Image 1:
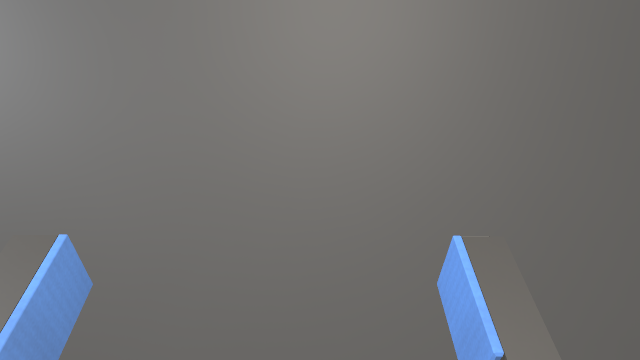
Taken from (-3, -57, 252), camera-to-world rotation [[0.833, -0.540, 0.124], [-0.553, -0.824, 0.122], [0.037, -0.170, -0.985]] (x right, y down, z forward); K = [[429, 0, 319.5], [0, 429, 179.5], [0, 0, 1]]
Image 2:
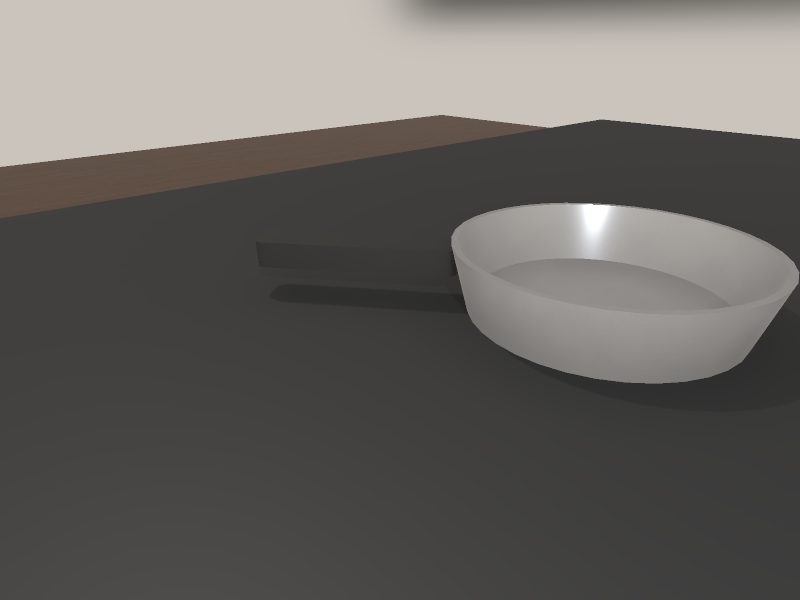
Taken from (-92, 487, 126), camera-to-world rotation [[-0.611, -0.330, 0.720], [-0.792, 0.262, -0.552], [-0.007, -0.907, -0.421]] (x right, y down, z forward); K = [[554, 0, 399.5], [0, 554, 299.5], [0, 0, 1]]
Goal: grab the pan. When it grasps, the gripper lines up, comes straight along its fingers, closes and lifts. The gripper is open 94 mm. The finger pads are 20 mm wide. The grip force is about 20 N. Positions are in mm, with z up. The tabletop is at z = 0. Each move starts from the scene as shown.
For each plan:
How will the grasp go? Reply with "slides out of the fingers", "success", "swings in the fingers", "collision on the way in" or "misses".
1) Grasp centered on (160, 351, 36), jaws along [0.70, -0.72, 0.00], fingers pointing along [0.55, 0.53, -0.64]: swings in the fingers
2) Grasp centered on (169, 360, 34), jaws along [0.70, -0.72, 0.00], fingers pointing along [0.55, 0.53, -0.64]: swings in the fingers
